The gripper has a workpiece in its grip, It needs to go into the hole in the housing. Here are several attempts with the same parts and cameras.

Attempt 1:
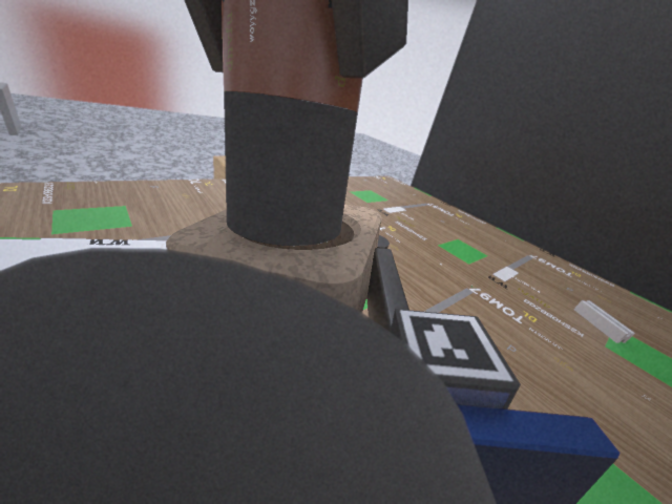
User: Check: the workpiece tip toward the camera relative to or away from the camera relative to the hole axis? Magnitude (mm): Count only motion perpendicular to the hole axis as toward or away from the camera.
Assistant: toward, 4.9 mm
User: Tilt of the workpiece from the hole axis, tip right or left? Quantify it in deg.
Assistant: left, 3 deg
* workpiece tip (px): [285, 224]
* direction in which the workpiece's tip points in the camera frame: [-0.13, 0.91, 0.39]

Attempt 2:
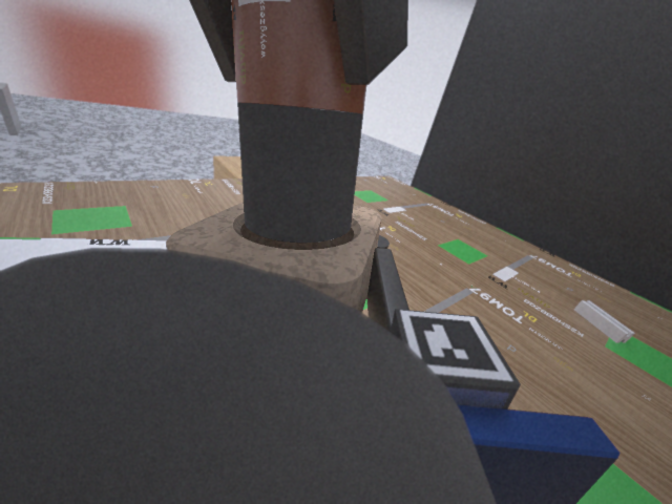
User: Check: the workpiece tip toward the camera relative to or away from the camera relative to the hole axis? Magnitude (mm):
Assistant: 0.0 mm
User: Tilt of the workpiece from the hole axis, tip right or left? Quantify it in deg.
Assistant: 0 deg
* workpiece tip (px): [299, 222]
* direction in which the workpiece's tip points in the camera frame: [-0.08, 0.90, 0.42]

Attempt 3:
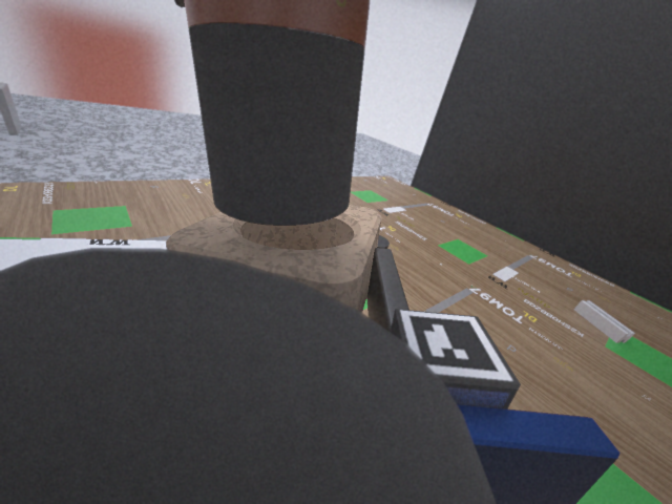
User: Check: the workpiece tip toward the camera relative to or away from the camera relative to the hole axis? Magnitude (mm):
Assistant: toward, 13.8 mm
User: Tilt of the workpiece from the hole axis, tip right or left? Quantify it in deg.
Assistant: right, 1 deg
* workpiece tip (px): [284, 199]
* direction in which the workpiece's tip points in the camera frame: [-0.07, 0.87, 0.49]

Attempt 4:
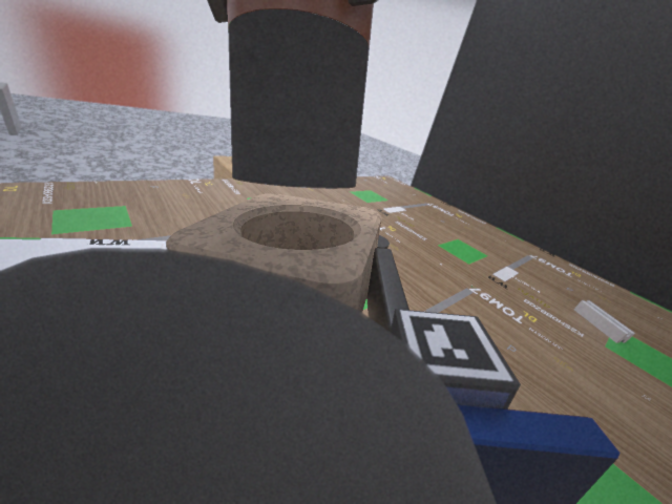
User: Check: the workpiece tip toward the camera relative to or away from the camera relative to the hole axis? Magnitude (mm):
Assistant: toward, 6.3 mm
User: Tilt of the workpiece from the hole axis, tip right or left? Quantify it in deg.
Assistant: left, 1 deg
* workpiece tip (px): [295, 182]
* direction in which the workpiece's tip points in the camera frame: [-0.08, 0.95, 0.29]

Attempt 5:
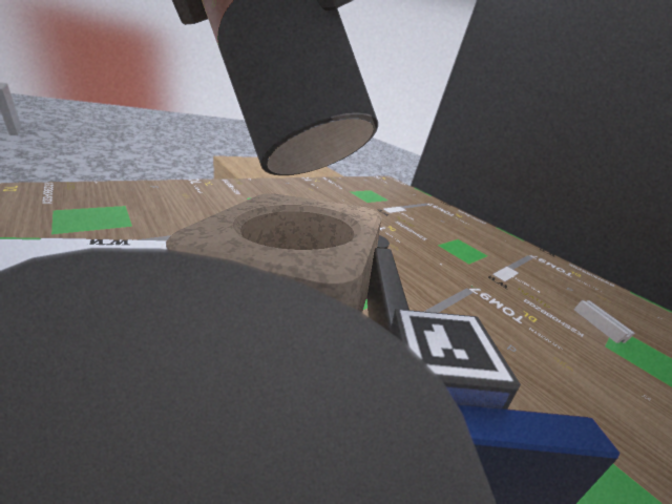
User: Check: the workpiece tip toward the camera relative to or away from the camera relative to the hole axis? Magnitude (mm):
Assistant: toward, 4.7 mm
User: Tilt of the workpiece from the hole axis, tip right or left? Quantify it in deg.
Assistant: right, 22 deg
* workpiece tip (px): [320, 150]
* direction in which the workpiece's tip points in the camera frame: [0.34, 0.94, 0.00]

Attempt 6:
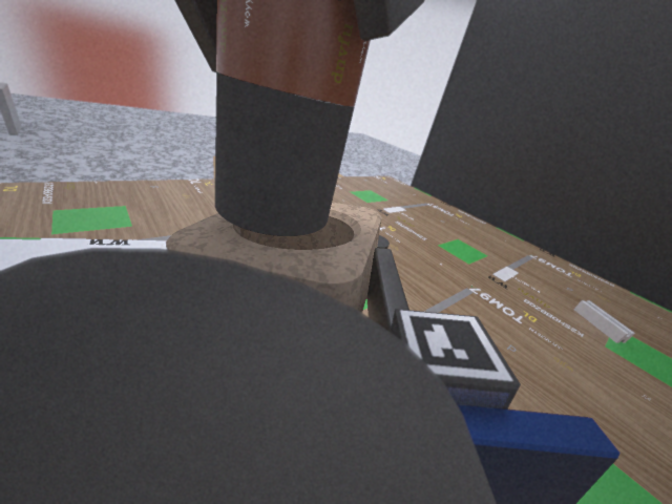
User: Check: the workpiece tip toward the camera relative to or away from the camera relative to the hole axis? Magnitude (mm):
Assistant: toward, 1.4 mm
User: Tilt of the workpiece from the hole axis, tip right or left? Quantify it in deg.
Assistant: left, 7 deg
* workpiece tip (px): [274, 209]
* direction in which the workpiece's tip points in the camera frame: [-0.22, 0.84, 0.49]

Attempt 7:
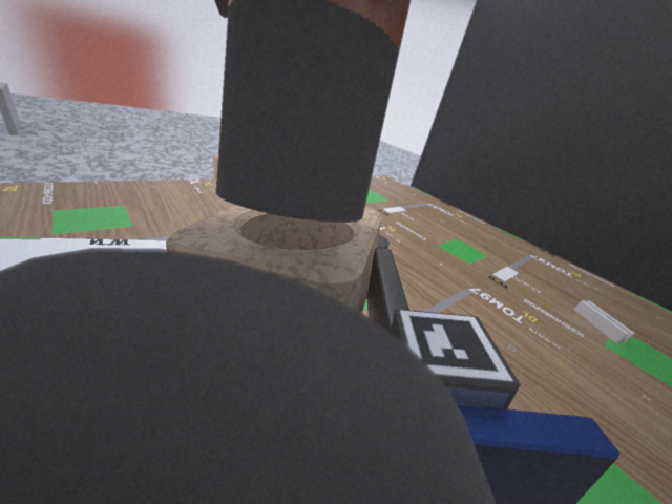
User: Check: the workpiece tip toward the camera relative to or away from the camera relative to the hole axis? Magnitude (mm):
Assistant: toward, 20.8 mm
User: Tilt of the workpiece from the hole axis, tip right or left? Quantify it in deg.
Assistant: left, 7 deg
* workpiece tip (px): [292, 204]
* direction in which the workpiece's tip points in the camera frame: [-0.19, 0.94, 0.28]
